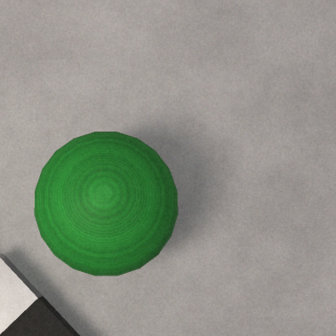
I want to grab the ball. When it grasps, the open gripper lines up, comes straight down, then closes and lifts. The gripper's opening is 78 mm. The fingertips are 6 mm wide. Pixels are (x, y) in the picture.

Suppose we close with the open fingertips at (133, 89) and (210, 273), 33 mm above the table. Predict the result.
A finger catches its edge, and pushes it aside.
